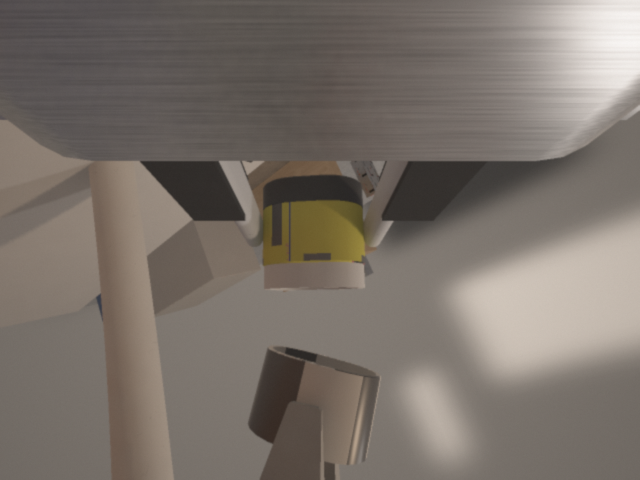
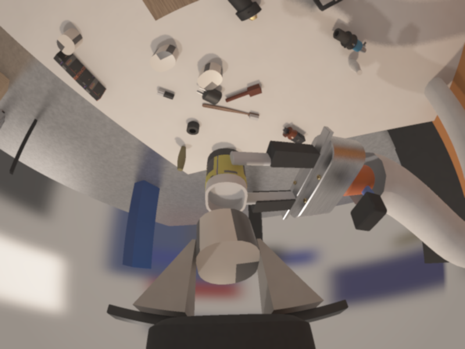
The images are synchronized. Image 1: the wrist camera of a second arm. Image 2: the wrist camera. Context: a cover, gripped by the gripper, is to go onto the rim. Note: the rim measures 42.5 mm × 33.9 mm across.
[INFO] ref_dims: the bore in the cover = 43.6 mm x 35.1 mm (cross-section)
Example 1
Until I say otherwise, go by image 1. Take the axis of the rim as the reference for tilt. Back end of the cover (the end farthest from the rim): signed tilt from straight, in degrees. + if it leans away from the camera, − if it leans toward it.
-3°
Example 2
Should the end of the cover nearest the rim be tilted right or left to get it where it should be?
left
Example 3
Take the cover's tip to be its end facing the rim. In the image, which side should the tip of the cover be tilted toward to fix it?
Left
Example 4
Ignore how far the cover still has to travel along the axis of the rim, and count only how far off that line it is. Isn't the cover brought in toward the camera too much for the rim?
No
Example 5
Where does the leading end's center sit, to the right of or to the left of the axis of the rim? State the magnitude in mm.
right, 3.3 mm
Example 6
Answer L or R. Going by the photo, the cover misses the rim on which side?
R
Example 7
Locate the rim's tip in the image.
[314, 288]
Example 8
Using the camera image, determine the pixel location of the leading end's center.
[323, 359]
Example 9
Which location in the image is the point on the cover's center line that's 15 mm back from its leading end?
[315, 398]
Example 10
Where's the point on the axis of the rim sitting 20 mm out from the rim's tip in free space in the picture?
[315, 337]
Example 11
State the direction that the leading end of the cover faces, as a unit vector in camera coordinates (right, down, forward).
[0.24, -0.94, 0.24]
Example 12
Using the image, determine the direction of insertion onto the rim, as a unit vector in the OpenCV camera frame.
[-0.02, -0.98, 0.19]
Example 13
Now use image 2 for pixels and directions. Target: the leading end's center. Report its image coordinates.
[223, 233]
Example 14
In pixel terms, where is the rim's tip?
[226, 200]
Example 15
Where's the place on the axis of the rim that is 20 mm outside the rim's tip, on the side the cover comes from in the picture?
[226, 221]
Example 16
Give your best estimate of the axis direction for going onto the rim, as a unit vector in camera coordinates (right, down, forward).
[-0.04, -0.66, 0.75]
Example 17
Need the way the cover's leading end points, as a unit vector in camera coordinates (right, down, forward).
[-0.14, -0.46, 0.88]
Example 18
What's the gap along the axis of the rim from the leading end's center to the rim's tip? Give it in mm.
29.2 mm
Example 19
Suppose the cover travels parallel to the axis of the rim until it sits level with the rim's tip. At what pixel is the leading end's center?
[223, 203]
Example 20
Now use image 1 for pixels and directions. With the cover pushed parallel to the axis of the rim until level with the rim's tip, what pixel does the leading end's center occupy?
[322, 288]
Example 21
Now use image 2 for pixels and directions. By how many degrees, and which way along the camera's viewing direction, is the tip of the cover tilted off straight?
14° away from the camera
